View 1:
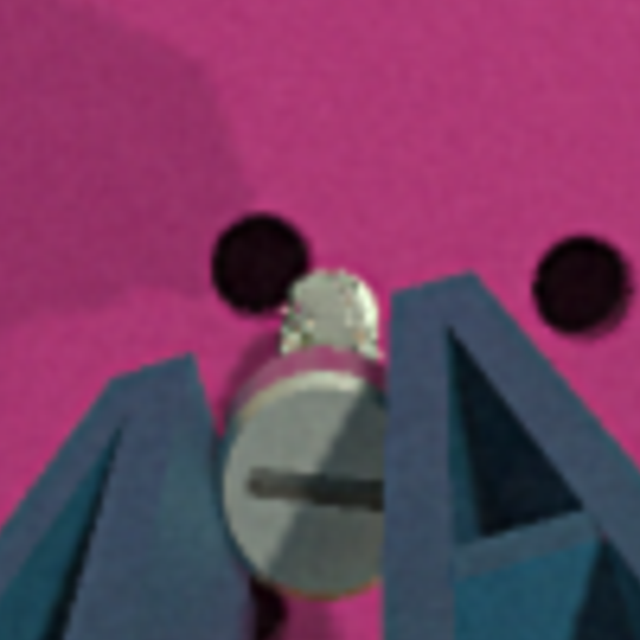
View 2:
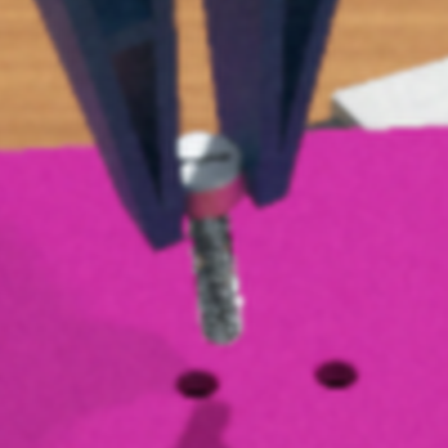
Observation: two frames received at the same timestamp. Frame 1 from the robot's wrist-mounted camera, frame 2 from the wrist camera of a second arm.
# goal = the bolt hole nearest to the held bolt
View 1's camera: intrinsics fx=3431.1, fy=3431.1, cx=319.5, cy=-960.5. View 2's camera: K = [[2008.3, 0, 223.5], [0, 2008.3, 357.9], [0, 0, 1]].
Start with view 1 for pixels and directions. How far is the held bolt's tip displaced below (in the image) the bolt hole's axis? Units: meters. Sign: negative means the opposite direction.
0.001
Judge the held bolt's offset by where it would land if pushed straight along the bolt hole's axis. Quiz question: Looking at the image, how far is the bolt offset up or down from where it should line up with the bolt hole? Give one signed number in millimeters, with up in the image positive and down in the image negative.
-1 mm
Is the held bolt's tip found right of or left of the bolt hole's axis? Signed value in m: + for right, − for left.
0.002
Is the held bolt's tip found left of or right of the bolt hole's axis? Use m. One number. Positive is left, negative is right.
-0.002
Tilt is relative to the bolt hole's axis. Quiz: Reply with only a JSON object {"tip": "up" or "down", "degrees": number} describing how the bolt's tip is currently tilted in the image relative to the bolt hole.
{"tip": "up", "degrees": 6}
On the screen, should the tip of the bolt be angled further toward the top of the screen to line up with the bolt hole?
No
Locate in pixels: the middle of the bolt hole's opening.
(260, 269)
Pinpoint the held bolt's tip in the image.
(329, 318)
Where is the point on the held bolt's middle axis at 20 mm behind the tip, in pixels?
(323, 470)
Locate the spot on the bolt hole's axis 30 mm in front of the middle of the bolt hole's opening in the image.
(315, 402)
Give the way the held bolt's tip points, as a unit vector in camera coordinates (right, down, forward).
[0.01, 0.10, 0.99]
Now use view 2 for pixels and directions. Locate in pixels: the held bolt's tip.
(221, 331)
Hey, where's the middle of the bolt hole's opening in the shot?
(197, 383)
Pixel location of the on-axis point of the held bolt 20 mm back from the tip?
(203, 177)
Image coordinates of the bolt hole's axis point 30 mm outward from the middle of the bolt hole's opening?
(192, 131)
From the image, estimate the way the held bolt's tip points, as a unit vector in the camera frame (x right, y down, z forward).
[0.08, 0.68, 0.73]
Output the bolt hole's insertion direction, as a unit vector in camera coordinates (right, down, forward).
[0.01, 0.76, 0.65]
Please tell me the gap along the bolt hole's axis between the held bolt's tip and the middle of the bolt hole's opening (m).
0.007 m
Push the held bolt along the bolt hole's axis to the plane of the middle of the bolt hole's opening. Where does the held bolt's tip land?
(222, 386)
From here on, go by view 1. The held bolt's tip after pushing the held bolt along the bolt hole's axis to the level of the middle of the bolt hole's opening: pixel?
(316, 291)
